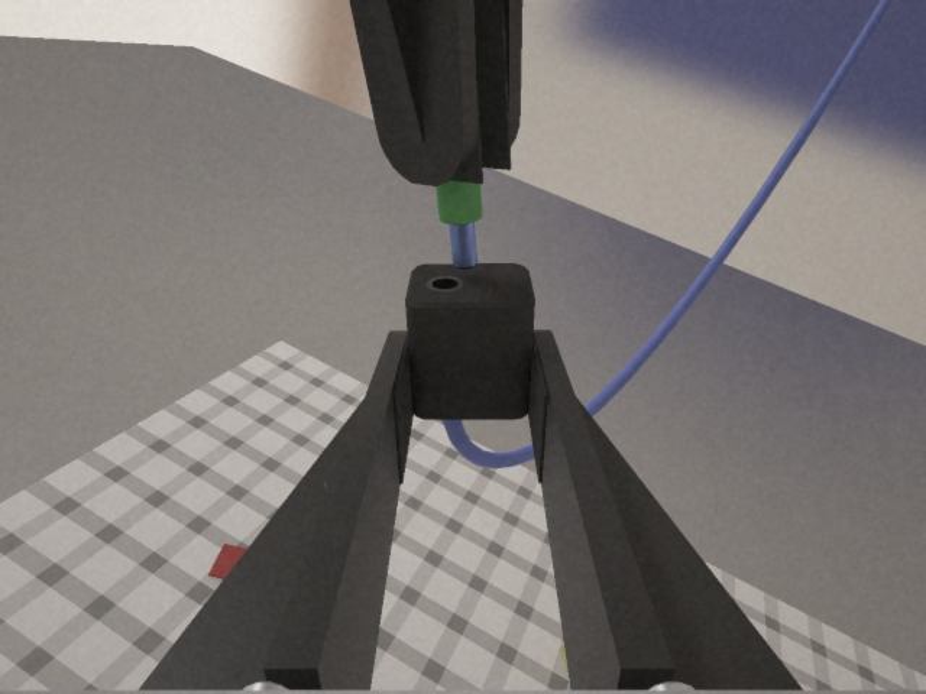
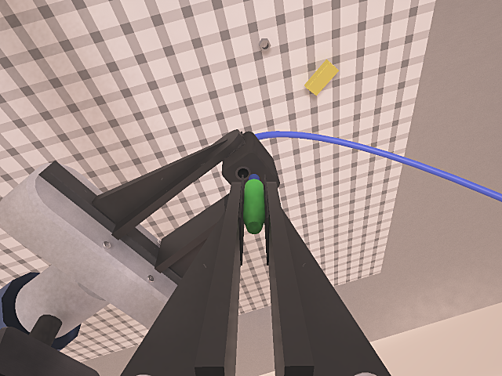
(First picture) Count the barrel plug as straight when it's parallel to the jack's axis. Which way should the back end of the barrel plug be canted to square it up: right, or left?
It should be canted right.

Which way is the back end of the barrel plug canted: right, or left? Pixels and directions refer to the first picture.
It's canted left.

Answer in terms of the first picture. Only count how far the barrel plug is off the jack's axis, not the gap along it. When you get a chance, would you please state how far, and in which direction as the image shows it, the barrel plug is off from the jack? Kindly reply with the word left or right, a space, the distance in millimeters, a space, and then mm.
right 4.5 mm

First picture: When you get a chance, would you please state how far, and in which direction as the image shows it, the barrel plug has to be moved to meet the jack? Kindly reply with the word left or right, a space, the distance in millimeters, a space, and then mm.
left 4.5 mm

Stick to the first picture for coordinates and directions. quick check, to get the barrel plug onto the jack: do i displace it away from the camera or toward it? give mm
toward the camera, 3.4 mm
